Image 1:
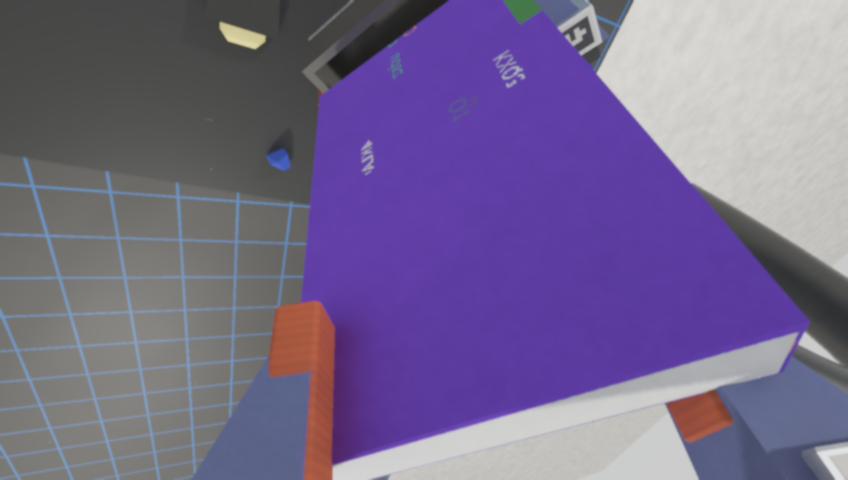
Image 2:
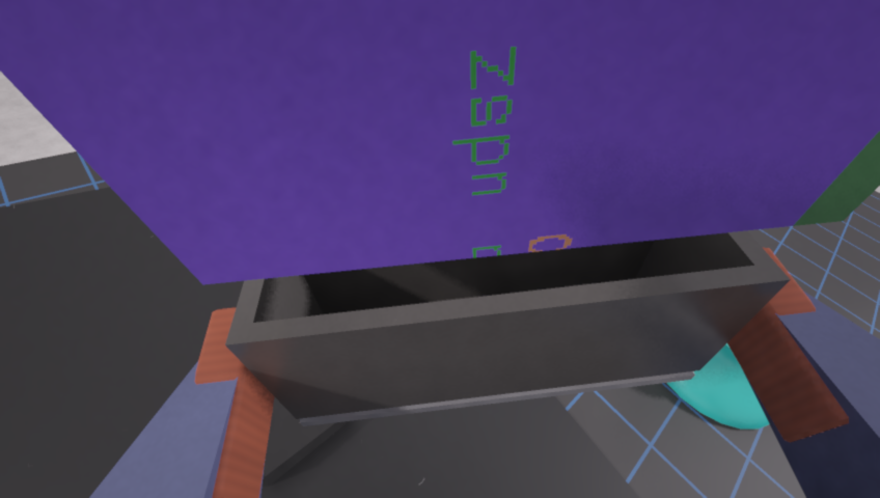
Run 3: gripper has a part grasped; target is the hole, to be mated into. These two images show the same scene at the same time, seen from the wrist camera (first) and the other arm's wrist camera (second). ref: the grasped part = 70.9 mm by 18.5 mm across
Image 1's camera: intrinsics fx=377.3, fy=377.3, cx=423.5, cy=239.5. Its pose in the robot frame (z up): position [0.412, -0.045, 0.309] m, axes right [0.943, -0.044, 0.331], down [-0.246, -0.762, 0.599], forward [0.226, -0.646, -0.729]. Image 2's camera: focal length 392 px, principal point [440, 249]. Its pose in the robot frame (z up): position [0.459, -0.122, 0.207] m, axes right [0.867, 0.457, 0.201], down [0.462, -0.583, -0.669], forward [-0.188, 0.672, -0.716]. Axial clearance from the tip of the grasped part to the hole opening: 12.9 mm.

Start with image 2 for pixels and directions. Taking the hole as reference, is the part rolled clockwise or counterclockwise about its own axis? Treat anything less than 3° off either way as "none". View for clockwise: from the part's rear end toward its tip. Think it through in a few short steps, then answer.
Across its tip, its midline runs from [227, 226] to [786, 170]
Matched to the hole, that would run from [225, 233] to [781, 164]
So it's rolled about 2° clockwise
=> none
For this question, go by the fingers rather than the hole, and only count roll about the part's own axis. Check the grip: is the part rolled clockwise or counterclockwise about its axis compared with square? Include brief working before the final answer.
Across its tip, its midline runs from [227, 226] to [786, 170]
Square in the fingers, that would run from [285, 144] to [852, 284]
So it's rolled about 29° counterclockwise
=> counterclockwise
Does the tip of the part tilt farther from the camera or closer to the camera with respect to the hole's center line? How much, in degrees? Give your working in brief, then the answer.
Tip at [505, 198]
10 mm back along its center line: [510, 129]
If it were straight, that would be at [511, 127]
The difference has a component of 2.1 px closer to the camera
At about 5.06 px/mm, that's 2.1 / 5.06 = 0.4 mm
Its rear end leans asin(0.4 / 10) = 2° that way, so its tip points farther from the camera
=> 2° farther
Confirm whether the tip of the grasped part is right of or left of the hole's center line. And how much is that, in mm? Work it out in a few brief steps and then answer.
Tip at [505, 198], hole at [494, 243]
Gap along the axis ≈ 12.9 mm
Pushed straight in, it lands at [499, 263]
Its miss has a component of 6.4 px right
Scale that way ≈ 6.54 px/mm
Offset = 6.4 / 6.54 = 1.0 mm
=> 1.0 mm right
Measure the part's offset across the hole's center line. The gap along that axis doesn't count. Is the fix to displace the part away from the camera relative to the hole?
Yes
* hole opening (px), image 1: [406, 33]
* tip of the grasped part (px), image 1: [416, 58]
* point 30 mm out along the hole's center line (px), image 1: [415, 70]
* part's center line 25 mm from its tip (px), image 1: [426, 97]
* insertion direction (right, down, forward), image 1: [-0.12, -0.74, 0.67]
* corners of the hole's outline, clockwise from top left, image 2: [277, 225], [685, 181], [755, 265], [253, 322]
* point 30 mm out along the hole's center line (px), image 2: [508, 43]
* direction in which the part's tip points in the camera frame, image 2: [0.07, 0.64, 0.77]
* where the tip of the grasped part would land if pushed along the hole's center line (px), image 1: [413, 43]
